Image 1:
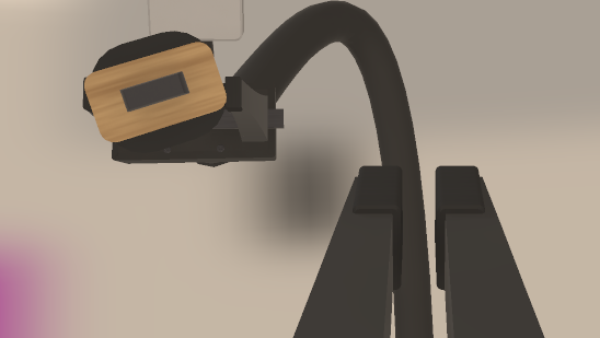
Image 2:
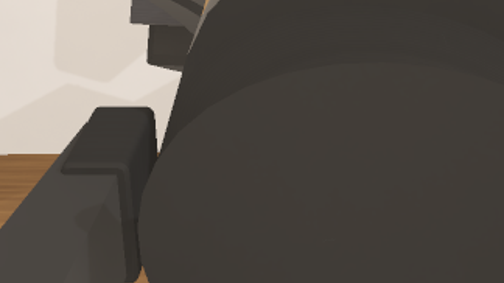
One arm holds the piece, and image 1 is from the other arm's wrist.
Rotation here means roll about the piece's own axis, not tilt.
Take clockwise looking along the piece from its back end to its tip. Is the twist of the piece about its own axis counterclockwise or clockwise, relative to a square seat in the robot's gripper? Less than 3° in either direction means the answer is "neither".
clockwise
